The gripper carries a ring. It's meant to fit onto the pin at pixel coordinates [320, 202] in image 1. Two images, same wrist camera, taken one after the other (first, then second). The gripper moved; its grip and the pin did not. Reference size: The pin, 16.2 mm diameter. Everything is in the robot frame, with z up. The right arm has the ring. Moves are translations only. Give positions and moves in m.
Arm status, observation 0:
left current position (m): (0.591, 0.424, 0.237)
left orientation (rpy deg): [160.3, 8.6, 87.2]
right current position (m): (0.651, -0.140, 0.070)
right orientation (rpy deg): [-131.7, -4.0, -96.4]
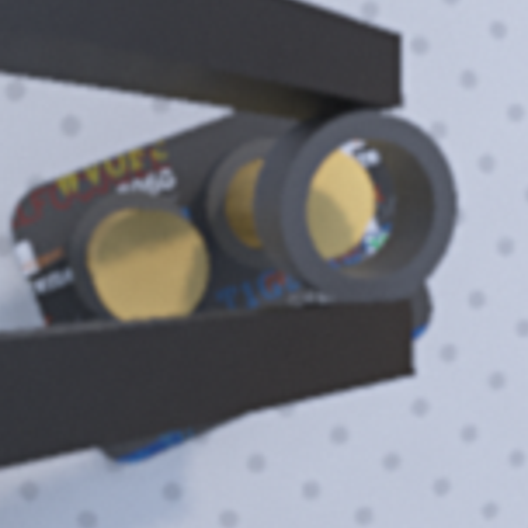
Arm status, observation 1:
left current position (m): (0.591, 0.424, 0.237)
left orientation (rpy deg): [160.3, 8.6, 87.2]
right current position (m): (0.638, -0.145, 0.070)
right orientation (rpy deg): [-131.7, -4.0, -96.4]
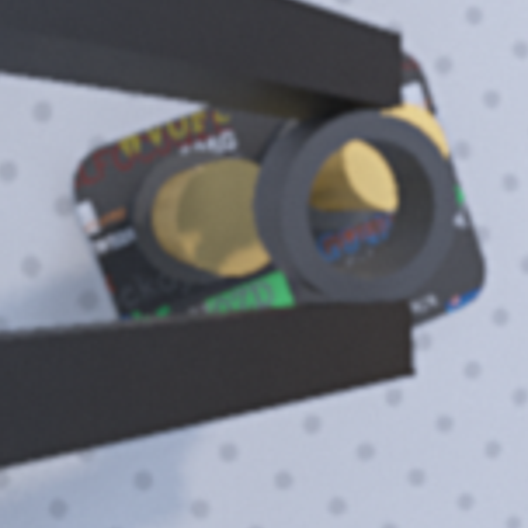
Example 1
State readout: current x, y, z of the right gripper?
(0.638, -0.145, 0.070)
